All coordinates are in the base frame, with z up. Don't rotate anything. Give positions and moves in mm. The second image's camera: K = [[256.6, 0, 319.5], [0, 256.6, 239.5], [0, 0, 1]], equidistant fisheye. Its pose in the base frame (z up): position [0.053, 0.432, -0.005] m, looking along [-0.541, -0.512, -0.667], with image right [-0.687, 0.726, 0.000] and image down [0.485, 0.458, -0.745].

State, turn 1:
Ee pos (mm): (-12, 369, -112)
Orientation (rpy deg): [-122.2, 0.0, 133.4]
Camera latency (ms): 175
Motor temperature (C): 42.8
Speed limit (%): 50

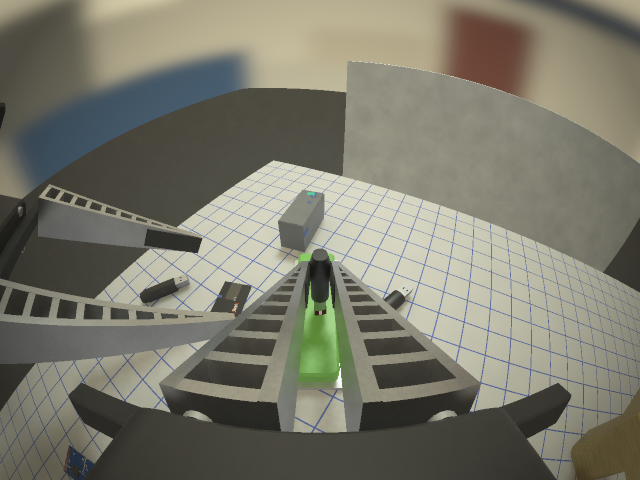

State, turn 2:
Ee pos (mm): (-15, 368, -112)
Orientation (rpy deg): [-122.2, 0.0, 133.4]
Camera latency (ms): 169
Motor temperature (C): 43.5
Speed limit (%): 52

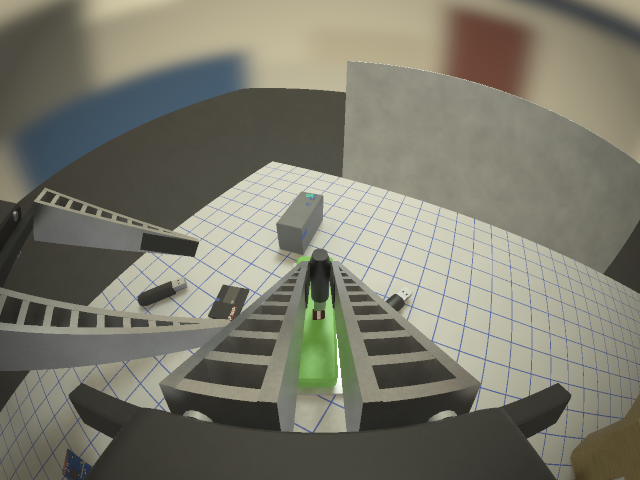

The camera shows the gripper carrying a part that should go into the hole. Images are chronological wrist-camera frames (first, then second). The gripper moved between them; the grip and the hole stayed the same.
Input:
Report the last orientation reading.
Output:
[-122.2, 0.0, 133.4]
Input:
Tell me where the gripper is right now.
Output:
(-15, 368, -112)
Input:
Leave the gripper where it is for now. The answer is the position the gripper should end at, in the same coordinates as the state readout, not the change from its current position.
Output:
(-15, 368, -112)
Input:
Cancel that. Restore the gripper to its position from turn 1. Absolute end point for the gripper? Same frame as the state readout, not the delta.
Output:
(-12, 369, -112)
